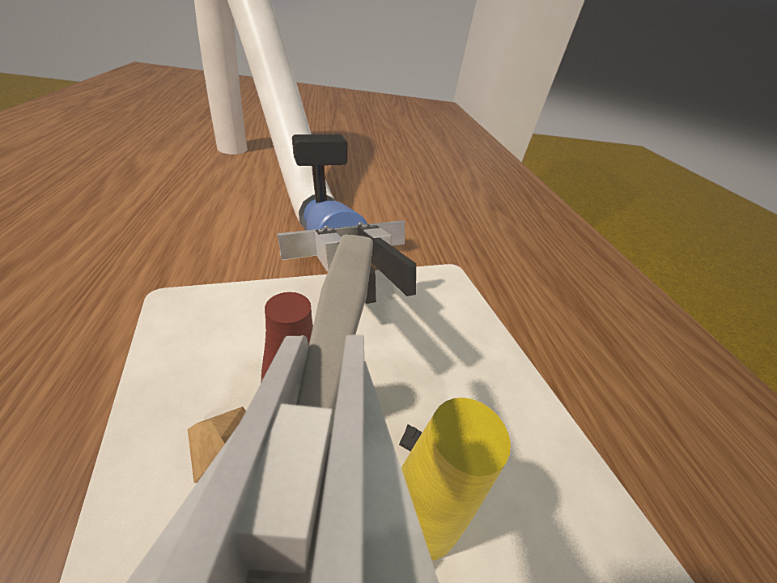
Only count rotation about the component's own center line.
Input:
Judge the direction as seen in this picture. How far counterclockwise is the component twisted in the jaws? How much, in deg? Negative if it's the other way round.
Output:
-7
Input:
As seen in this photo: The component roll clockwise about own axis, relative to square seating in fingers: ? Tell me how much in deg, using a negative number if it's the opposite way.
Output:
7
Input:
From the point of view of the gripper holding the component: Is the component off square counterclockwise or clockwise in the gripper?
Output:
Clockwise
